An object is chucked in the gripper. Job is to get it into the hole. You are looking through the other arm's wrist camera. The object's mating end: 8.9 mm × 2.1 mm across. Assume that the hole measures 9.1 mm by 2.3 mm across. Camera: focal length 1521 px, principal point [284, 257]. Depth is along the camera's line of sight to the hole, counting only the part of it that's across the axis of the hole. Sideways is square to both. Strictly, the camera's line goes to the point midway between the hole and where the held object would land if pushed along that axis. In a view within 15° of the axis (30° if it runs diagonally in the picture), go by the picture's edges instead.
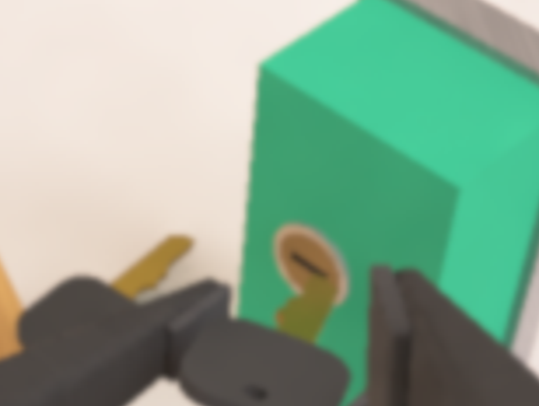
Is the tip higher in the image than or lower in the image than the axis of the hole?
lower
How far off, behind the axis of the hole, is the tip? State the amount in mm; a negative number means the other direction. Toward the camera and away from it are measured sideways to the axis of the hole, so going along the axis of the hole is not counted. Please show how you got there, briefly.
Tip at [318, 280], hole at [309, 266]
Gap along the axis ≈ 2.6 mm
Pushed straight in, it lands at [328, 273]
Its miss has a component of 10.4 px toward the viewer
Scale that way ≈ 3.07 px/mm
Offset = 10.4 / 3.07 = 3.4 mm
So: -3.4
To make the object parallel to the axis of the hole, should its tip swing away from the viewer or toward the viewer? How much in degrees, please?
toward, 29°
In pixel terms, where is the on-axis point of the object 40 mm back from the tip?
[263, 382]
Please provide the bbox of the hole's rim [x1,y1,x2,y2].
[290, 250, 328, 283]
